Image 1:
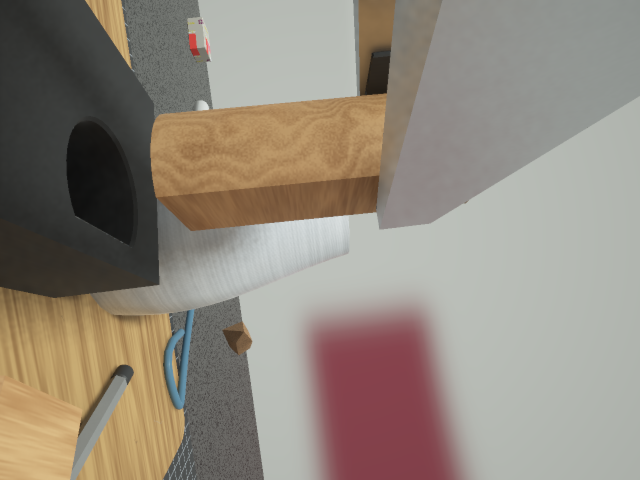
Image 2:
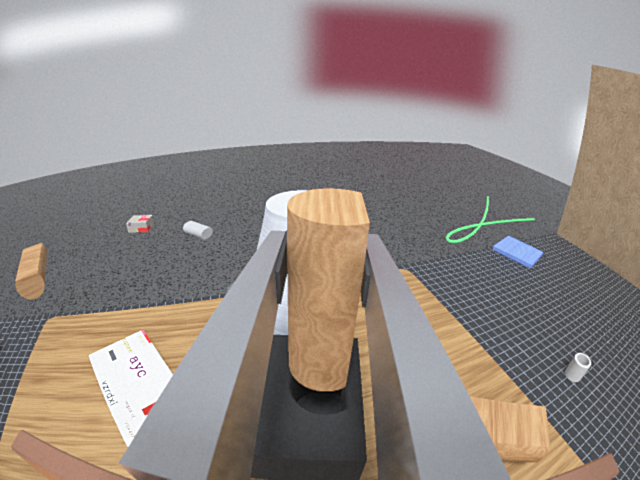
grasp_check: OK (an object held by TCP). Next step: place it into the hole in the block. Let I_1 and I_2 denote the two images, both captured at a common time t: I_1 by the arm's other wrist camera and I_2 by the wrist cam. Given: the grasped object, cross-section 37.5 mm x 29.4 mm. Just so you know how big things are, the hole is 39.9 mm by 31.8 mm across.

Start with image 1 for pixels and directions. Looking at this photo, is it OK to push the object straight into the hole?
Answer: Yes. It's lined up and straight, so slide it straight in.

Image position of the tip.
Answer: (174, 181)

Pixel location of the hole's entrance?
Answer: (108, 191)

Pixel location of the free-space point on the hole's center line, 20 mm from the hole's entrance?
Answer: (178, 183)

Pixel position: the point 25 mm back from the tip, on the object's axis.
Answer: (261, 172)

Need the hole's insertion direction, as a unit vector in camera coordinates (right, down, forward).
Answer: [-0.99, 0.12, -0.03]

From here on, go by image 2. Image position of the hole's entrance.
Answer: (325, 384)

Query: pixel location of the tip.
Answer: (324, 363)

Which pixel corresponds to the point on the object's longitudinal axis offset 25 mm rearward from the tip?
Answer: (327, 329)

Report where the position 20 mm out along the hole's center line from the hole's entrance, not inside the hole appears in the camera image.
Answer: (326, 362)

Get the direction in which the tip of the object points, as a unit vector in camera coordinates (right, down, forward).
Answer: [-0.04, 0.89, 0.46]

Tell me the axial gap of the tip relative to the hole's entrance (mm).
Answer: 18.9

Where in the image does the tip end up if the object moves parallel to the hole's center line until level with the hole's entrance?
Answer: (323, 383)

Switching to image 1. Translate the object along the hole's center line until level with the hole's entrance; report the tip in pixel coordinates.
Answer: (108, 188)
